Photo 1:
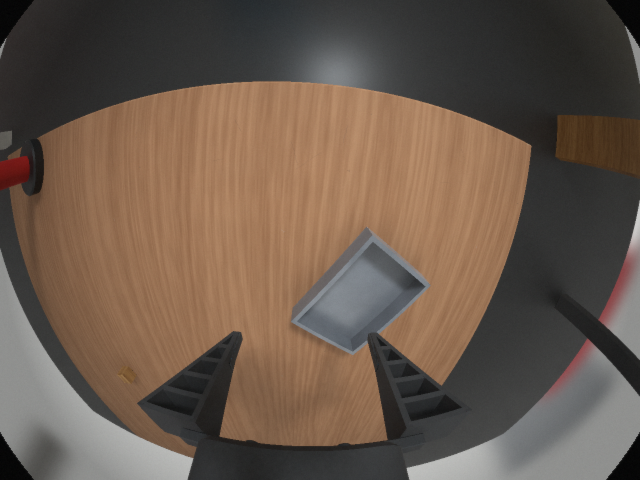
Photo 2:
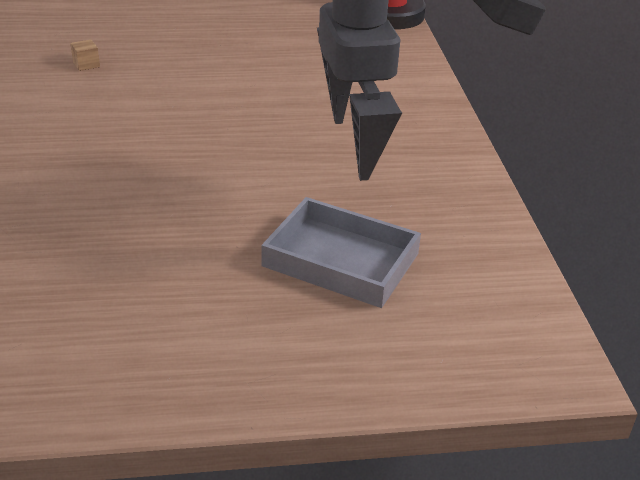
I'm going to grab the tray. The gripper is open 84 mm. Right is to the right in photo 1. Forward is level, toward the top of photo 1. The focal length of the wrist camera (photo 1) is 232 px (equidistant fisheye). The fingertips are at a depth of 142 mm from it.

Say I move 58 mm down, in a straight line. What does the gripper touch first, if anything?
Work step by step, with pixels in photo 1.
Path of the gripper's tip: (304, 338) to (306, 290)
Height above the table: 77 mm to 19 mm
Nothing is in the way.
Answer: Nothing
